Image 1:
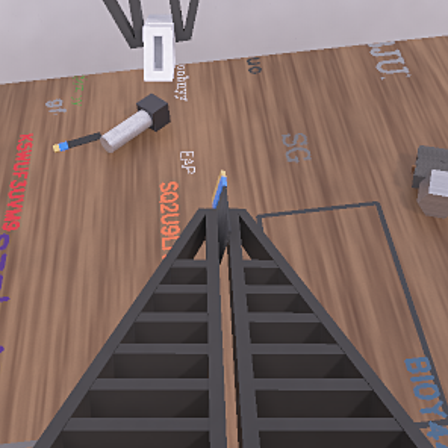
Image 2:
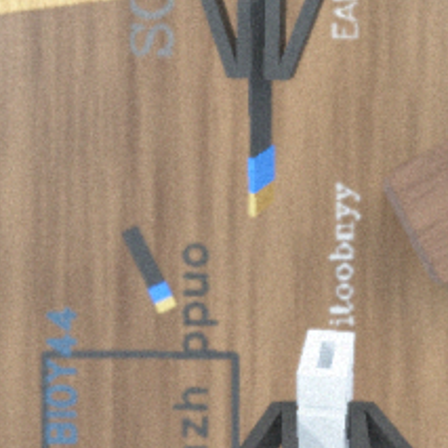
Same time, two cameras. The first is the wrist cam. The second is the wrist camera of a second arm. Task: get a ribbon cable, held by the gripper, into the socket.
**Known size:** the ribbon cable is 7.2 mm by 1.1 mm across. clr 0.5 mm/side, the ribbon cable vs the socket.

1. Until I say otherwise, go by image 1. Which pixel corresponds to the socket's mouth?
[158, 54]

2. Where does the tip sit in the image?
[218, 184]

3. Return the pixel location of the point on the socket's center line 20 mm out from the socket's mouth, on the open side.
[153, 71]

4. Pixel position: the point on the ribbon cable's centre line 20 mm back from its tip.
[221, 217]

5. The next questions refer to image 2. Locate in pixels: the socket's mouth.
[326, 352]

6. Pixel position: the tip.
[262, 208]

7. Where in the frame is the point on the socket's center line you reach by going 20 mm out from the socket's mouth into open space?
[329, 225]

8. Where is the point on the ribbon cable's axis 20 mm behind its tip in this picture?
[260, 91]

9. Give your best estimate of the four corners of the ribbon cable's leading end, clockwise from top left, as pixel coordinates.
[249, 215], [268, 200], [274, 201], [255, 216]

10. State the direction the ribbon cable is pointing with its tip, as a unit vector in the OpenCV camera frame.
[0.00, 0.89, 0.45]

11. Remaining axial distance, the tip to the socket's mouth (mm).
10 mm

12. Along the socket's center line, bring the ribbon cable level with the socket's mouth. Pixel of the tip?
[262, 261]

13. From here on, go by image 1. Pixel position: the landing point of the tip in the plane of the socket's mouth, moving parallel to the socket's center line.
[217, 170]

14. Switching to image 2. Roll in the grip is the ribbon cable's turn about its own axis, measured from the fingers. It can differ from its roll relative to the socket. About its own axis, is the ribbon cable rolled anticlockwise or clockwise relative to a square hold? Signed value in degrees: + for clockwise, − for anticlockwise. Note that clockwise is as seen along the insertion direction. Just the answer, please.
16

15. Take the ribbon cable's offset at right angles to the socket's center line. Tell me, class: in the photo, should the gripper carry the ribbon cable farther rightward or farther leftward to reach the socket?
It should carry it farther rightward.

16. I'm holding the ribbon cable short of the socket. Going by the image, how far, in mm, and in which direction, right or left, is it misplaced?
10 mm, left

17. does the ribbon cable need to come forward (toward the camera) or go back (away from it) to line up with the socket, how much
forward, 31 mm

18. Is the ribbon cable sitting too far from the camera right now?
Yes

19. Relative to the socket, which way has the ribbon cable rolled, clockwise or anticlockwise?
clockwise

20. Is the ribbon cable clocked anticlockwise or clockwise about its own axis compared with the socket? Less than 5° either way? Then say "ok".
clockwise
